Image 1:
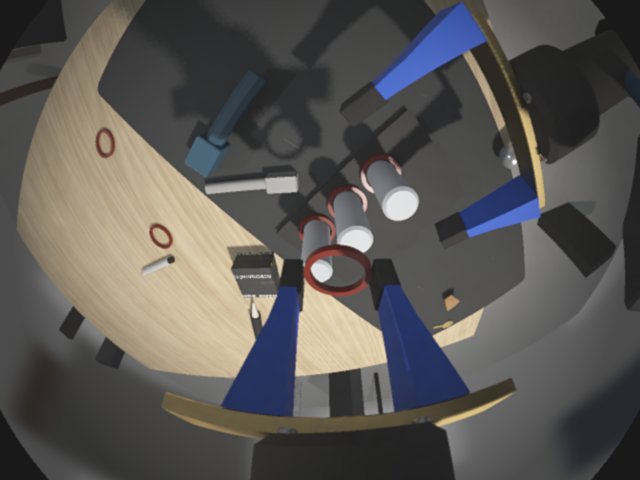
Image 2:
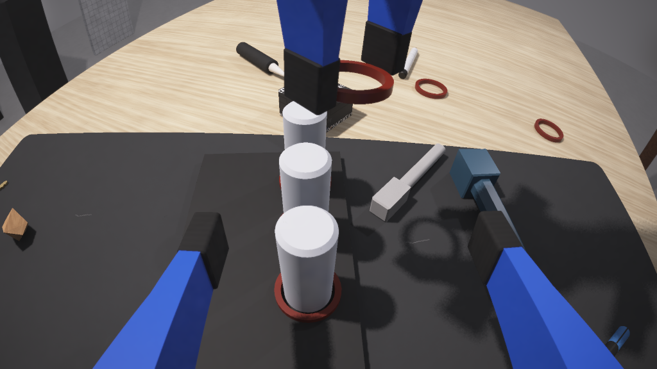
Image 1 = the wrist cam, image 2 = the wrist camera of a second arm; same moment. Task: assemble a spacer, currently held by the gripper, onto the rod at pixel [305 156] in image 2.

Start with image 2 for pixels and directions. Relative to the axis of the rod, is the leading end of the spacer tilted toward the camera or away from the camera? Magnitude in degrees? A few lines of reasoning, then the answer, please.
If it were straight, the spacer would be seen about 61° from end-on
It's seen about 66° from end-on
Its tail end leans 66 - 61 = 5° away from the camera, so its leading end points toward the camera
=> Toward, 5 degrees
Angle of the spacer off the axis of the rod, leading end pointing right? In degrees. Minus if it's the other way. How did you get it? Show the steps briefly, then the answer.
Leading end at x=349, y=84
10 mm back along its center line: x=352, y=61
If it were straight, that would be at x=351, y=62
The difference has a component of 0.7 px right
At about 2.6 px/mm, that's 0.7 / 2.6 = 0.3 mm
Its tail end leans asin(0.3 / 10) = 2° that way, so its leading end points left
=> -2
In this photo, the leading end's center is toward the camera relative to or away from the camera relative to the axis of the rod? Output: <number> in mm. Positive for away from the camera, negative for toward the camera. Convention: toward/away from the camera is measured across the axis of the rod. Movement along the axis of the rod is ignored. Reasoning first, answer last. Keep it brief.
Image 2: leading end at x=349, y=84, rod at x=305, y=156
Image 1: leading end at x=337, y=269, rod at x=355, y=242
Let g be the gap along the axis, d the offset away from image 2's camera, and s the offset to the right in image 2
s ≈ 17.4 mm
In image 2 it looks 28.8 mm out along the axis: 0.74 g + 0.67 d - 0.05 s = 28.8
In image 1 it looks -11.6 mm across the axis (right is positive): -0.89 d - 0.46 s = -11.6
Solving: g = 36.4 mm, d = 4.0 mm
=> 4.0
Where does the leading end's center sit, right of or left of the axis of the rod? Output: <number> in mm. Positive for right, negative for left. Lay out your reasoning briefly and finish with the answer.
Leading end at x=349, y=84, rod at x=305, y=156
Gap along the axis ≈ 36.3 mm
Pushed straight on, it lands at x=343, y=152
Its miss has a component of 37.7 px right
Scale that way ≈ 2.17 px/mm
Offset = 37.7 / 2.17 = 17.4 mm
=> 17.4
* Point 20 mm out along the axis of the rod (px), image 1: x=359, y=262
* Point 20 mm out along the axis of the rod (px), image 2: x=305, y=121
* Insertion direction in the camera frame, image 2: [-0.04, 0.68, 0.73]
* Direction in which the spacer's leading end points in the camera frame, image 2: [-0.07, 0.75, 0.66]
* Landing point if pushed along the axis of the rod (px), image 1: x=334, y=230
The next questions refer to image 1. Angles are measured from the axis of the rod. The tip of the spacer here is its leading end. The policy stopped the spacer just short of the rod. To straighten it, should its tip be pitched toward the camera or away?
Its tip should be pitched away from the camera.
